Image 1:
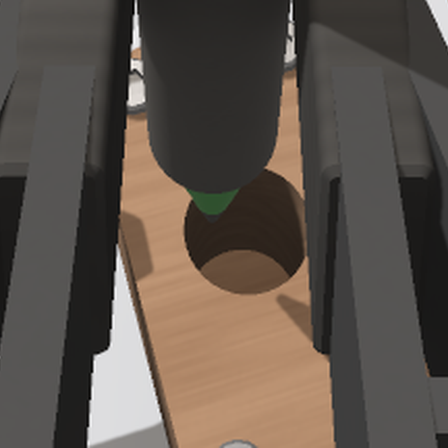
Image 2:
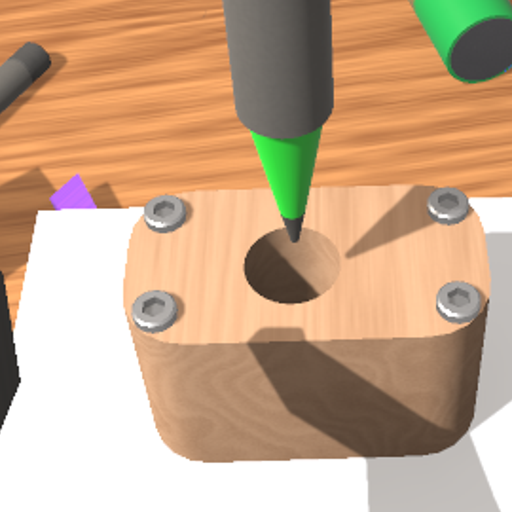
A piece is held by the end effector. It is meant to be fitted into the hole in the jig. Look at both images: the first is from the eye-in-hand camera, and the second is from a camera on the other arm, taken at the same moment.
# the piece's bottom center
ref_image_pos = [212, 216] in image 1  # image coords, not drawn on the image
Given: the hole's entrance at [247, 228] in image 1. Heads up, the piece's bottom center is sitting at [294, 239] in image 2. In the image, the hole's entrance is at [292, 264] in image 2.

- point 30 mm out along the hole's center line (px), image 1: [253, 141]
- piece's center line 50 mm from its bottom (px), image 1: [213, 39]
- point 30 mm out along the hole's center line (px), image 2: [281, 131]
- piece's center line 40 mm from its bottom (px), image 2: [279, 32]
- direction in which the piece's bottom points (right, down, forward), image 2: [0.00, 0.67, 0.74]
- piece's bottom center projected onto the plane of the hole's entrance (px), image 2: [298, 288]
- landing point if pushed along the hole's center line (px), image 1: [212, 248]

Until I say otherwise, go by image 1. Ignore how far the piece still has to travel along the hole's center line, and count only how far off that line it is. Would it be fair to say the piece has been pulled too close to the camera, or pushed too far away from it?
pulled

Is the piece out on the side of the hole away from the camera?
No
